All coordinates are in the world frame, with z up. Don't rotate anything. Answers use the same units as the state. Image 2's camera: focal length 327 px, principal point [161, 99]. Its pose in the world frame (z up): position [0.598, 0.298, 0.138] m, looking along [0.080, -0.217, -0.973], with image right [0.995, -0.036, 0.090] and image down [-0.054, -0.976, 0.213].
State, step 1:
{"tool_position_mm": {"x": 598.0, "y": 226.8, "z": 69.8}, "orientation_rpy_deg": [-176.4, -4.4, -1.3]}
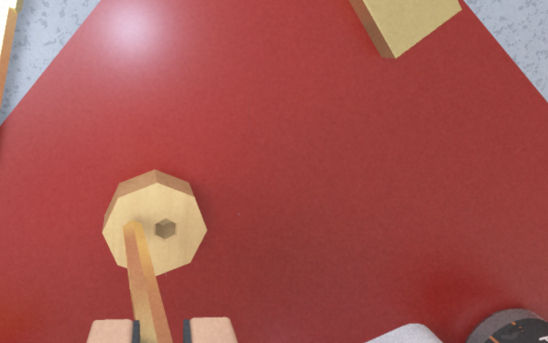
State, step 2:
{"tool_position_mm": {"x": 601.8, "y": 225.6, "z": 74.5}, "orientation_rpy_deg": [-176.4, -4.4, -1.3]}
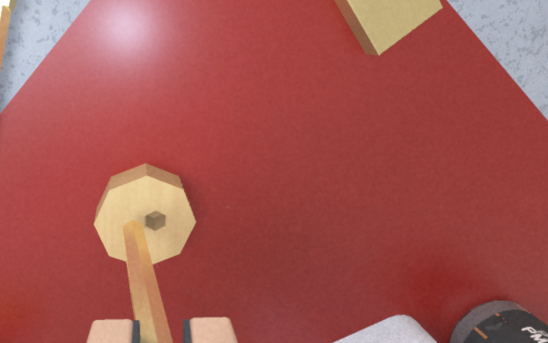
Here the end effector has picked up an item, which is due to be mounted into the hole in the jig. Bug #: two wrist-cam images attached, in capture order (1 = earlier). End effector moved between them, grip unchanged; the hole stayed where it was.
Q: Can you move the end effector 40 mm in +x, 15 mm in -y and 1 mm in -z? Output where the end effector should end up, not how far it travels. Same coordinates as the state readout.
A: {"x": 641.8, "y": 210.6, "z": 73.5}
